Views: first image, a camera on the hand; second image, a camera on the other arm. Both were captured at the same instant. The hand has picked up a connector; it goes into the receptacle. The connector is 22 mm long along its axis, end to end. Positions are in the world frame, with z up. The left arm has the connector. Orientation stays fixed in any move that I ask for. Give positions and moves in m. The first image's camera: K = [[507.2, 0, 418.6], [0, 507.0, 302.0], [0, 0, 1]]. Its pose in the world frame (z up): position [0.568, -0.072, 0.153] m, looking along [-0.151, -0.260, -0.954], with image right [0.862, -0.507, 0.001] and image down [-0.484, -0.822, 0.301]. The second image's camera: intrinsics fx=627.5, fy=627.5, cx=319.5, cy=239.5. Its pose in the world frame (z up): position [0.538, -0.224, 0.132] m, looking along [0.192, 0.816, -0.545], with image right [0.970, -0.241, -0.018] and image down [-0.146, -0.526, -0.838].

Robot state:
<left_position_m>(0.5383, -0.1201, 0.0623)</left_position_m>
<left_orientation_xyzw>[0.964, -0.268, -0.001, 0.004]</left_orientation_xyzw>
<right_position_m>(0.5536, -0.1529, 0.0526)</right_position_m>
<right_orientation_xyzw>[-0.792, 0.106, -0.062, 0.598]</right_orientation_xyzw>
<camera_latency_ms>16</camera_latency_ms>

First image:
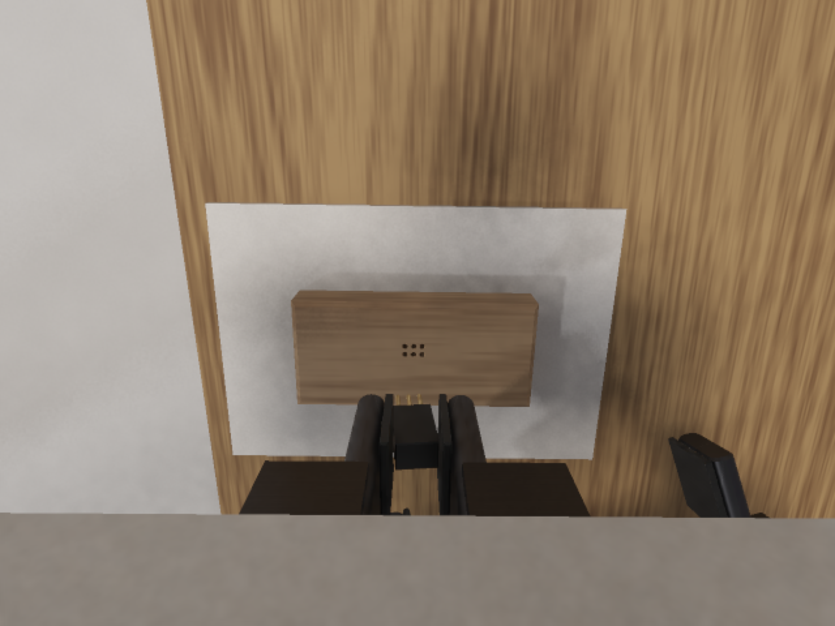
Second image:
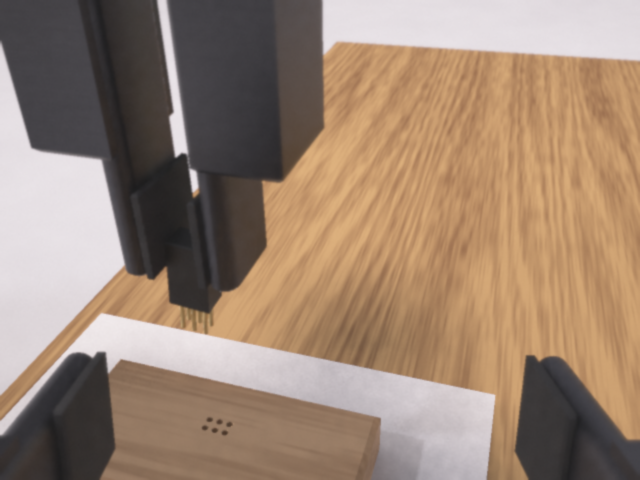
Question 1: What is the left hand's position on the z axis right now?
0.0623
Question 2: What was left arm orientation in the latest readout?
[0.964, -0.268, -0.001, 0.004]
